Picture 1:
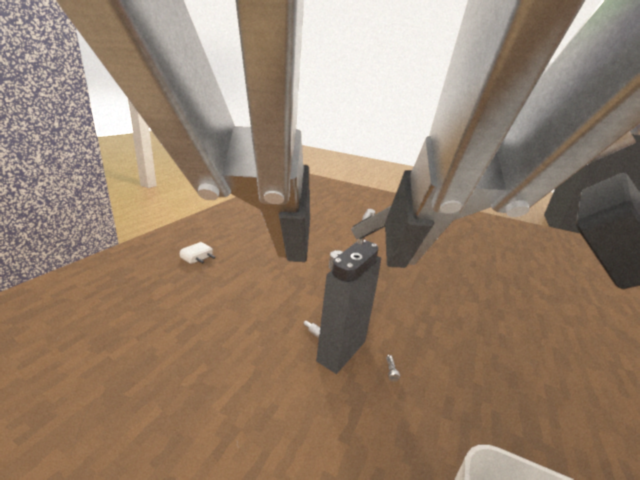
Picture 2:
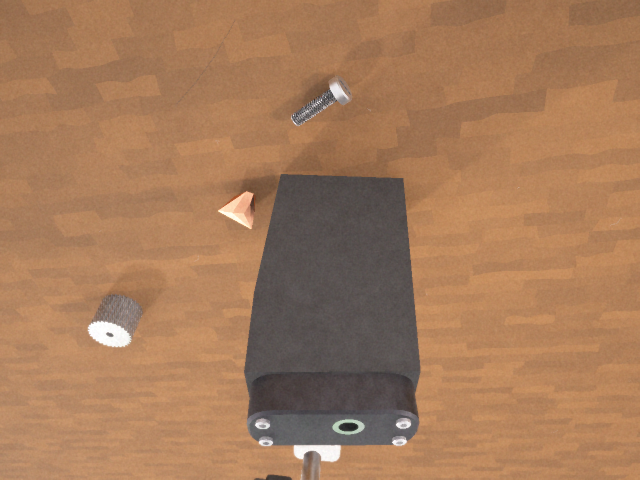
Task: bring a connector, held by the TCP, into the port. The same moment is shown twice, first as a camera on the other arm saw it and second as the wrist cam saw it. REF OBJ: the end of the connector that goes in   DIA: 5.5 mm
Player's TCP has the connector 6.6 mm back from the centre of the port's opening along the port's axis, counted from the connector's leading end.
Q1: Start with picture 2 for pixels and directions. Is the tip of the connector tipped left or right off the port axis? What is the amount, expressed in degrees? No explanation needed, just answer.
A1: right, 5°
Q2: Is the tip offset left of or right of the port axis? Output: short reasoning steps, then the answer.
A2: Tip at (312, 454), port at (348, 426)
Gap along the axis ≈ 6.6 mm
Pushed straight in, it lands at (312, 433)
Its miss has a component of 35.8 px left
Scale that way ≈ 3.2 px/mm
Offset = 35.8 / 3.2 = 11.2 mm
Answer: left
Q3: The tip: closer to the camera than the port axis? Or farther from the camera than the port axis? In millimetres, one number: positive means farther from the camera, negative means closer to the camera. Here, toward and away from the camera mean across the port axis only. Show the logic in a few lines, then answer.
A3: Picture 2: tip at (312, 454), port at (348, 426)
Picture 1: tip at (359, 243), port at (356, 256)
Let g be the gap along the axis, d the offset away from picture 2's camera, and s the offset to the right in picture 2
s ≈ -11.2 mm
In picture 2 it looks 7.5 mm out along the axis: 0.9 g + 0.43 d + 0.02 s = 7.5
In picture 1 it looks 1.4 mm across the axis (right is positive): -0.9 d - 0.44 s = 1.4
Solving: g = 6.7 mm, d = 3.9 mm
Answer: 3.9
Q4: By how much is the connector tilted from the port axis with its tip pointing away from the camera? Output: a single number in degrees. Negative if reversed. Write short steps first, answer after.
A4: If it were straight, the connector would be seen about 67° from end-on
It's seen about 58° from end-on
Its rear end leans 67 - 58 = 9° closer to the camera, so its tip points farther from the camera
Answer: 9
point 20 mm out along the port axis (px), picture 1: (358, 236)
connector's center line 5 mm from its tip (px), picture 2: (311, 469)
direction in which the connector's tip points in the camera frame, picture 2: [0.09, -0.55, 0.83]
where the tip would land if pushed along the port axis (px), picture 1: (358, 249)
